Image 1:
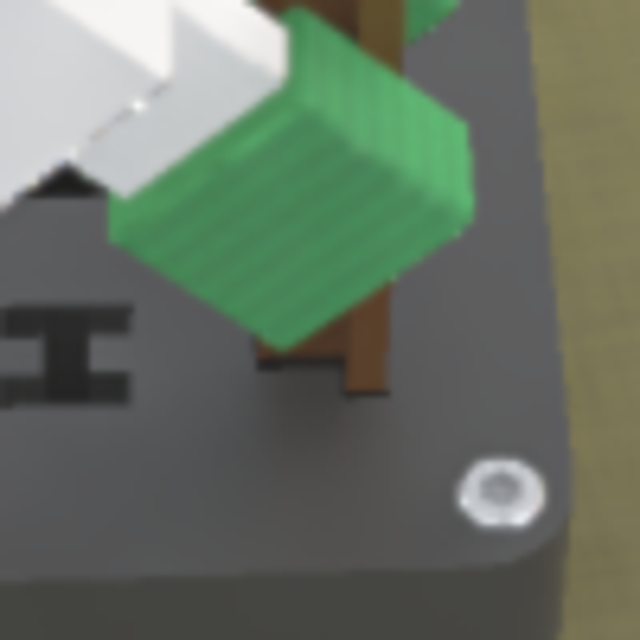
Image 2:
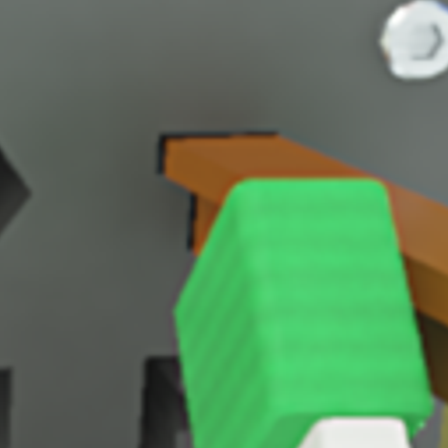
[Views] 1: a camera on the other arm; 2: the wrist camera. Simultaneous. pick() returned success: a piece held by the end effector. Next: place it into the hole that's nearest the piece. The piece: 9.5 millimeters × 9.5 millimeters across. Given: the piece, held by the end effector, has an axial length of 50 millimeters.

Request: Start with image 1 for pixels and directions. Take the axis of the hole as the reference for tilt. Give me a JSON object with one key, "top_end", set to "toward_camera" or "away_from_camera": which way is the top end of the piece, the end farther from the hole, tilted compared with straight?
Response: {"top_end": "toward_camera"}
